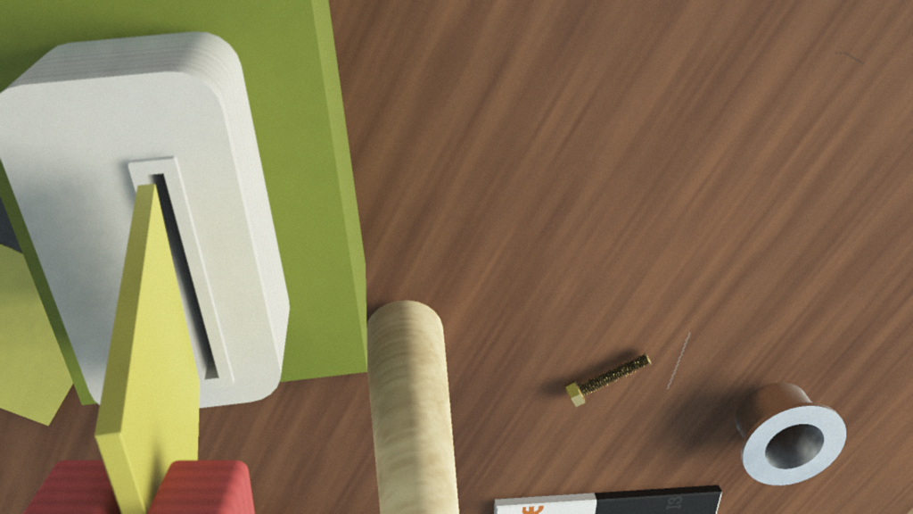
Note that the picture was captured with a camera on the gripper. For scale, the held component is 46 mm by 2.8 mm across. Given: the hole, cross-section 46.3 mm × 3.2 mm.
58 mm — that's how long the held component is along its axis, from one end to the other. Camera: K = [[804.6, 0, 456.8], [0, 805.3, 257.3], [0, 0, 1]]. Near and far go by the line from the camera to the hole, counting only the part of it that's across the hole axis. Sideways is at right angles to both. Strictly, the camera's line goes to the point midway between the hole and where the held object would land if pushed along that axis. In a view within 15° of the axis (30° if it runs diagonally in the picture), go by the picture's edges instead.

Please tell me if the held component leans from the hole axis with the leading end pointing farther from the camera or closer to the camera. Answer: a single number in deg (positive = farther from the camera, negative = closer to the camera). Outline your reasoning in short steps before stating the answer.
If it were straight, the held component would be seen about 34° from end-on
It's seen about 36° from end-on
Its tail end leans 36 - 34 = 2° farther from the camera, so its leading end points closer to the camera
=> -2
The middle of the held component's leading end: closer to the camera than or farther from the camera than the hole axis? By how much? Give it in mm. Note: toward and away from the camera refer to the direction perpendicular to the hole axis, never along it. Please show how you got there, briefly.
Leading end at (171, 292), hole at (185, 284)
Gap along the axis ≈ 4.8 mm
Pushed straight in, it lands at (176, 278)
Its miss has a component of 2.8 px closer to the camera
Scale that way ≈ 4.4 px/mm
Offset = 2.8 / 4.4 = 0.6 mm
=> closer, 0.6 mm
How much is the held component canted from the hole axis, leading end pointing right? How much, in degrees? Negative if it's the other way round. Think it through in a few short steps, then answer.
Leading end at (171, 292)
30 mm back along its center line: (161, 406)
If it were straight, that would be at (132, 397)
The difference has a component of 30.4 px right
At about 6.78 px/mm, that's 30.4 / 6.78 = 4.5 mm
Its tail end leans asin(4.5 / 30) = 9° that way, so its leading end points left
=> -9
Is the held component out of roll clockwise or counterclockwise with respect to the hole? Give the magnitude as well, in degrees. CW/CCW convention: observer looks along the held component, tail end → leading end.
clockwise, 4°
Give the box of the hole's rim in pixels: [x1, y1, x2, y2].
[145, 173, 219, 379]
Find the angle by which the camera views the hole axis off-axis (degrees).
34°
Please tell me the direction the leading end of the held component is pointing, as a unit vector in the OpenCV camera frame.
[-0.23, -0.56, 0.80]
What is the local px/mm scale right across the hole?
5.5
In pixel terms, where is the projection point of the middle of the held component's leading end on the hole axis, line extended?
(180, 298)
